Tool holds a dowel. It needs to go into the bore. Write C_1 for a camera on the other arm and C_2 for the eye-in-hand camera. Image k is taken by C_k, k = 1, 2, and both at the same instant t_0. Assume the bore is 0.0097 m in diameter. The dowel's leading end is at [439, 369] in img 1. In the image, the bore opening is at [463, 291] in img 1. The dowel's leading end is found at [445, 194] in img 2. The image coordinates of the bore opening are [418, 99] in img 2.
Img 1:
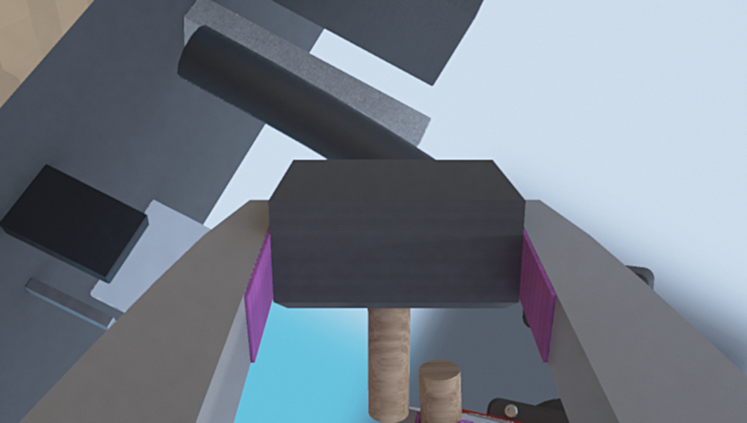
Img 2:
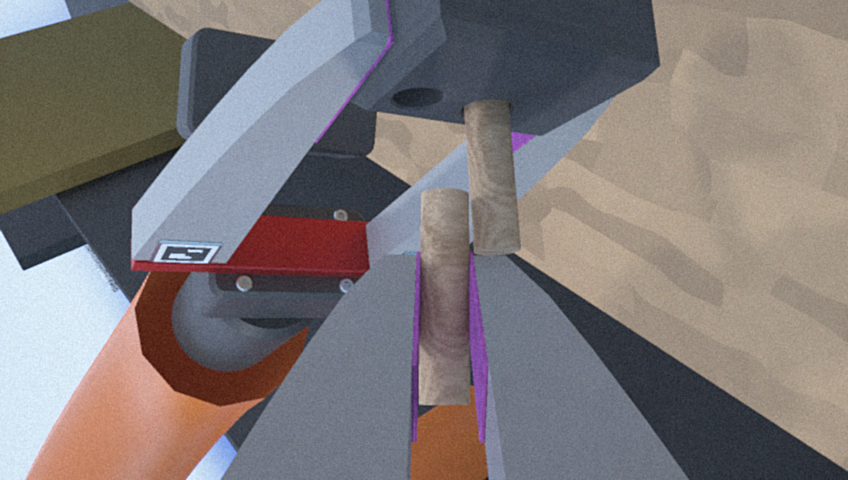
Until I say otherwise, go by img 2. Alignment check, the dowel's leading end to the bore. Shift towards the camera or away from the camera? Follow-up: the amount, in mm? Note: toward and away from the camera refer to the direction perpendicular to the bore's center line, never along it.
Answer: Towards, 2.1 mm

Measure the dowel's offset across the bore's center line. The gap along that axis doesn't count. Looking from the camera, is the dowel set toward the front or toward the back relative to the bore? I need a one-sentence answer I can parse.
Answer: It is set toward the back.

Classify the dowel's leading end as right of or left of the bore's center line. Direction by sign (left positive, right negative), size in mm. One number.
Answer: -3.9

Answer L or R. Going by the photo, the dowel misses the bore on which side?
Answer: R
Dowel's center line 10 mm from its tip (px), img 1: [440, 411]
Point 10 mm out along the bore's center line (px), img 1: [461, 335]
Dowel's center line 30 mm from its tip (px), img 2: [444, 360]
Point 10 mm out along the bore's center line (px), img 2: [421, 150]
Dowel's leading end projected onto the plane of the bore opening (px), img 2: [439, 102]
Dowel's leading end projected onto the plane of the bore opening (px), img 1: [441, 291]
